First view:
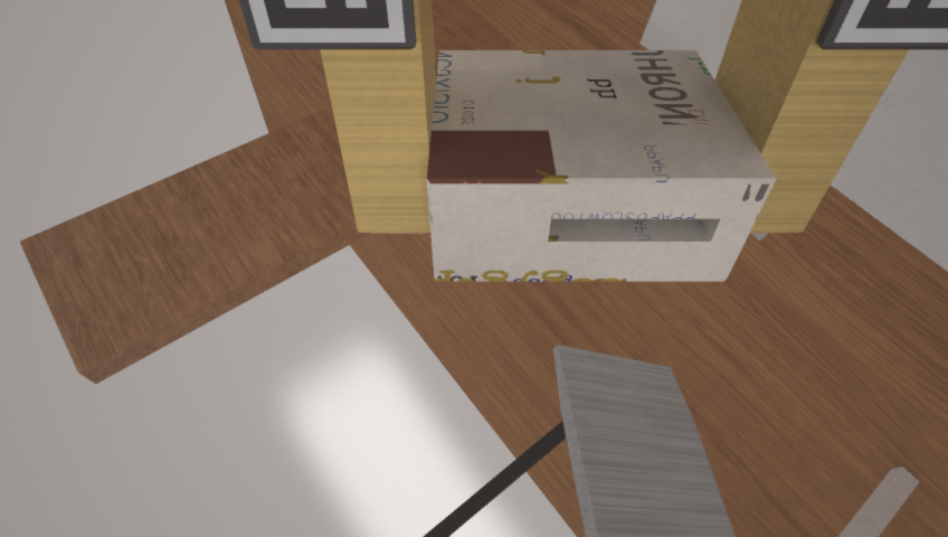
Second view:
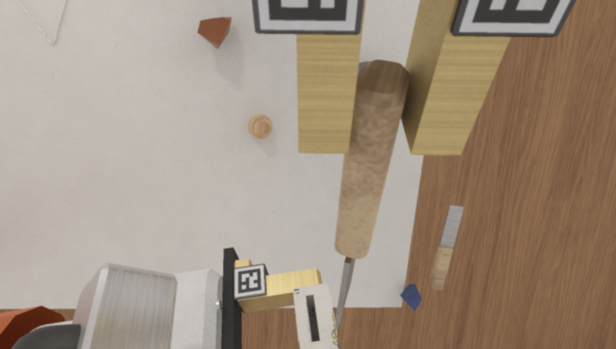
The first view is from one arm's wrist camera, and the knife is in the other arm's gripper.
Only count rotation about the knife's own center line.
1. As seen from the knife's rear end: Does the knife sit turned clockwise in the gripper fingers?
Yes
